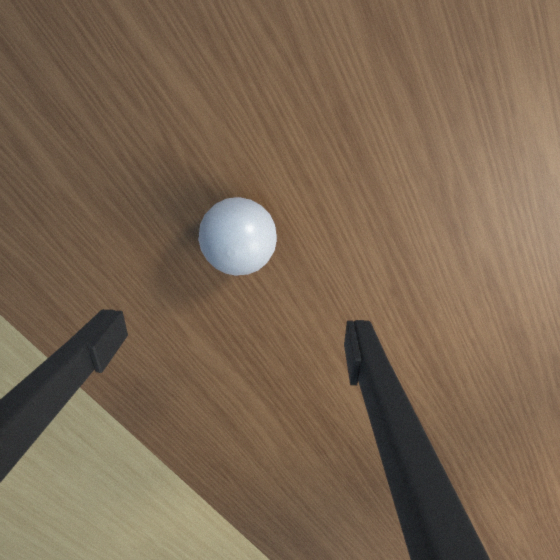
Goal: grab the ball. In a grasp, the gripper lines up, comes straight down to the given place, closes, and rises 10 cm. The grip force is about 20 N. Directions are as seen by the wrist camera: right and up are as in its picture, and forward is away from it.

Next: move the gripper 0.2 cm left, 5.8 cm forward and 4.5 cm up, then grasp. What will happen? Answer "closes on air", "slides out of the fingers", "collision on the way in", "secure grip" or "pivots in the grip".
secure grip

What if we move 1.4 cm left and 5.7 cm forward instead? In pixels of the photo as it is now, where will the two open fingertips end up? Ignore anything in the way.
[145, 309] and [295, 315]

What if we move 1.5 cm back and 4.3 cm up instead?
[104, 188] and [354, 195]
